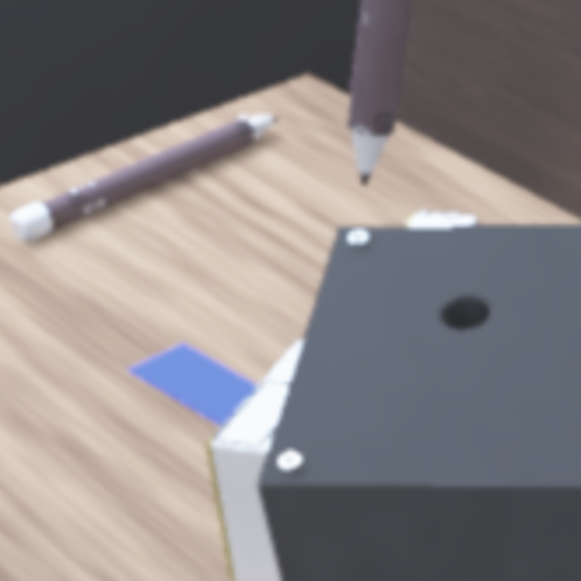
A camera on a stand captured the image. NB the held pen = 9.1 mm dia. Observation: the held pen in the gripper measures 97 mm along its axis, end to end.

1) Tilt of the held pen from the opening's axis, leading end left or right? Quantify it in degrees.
Left, 17°
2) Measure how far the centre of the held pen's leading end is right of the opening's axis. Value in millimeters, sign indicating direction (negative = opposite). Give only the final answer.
-15.0
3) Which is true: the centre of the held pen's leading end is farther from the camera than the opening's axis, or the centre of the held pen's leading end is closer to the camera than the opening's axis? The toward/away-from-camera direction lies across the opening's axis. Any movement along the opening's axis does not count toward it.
Closer
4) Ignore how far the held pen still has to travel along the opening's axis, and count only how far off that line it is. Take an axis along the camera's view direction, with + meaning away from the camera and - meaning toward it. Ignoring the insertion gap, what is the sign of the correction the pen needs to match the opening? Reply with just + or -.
+
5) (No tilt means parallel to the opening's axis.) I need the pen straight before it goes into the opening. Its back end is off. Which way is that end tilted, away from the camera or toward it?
Away from the camera.
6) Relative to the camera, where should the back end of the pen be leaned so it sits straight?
Toward the camera
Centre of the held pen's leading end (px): (363, 185)
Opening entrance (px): (466, 312)
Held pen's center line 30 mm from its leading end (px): (382, 37)
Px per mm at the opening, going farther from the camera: 3.1
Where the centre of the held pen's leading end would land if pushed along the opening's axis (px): (394, 339)
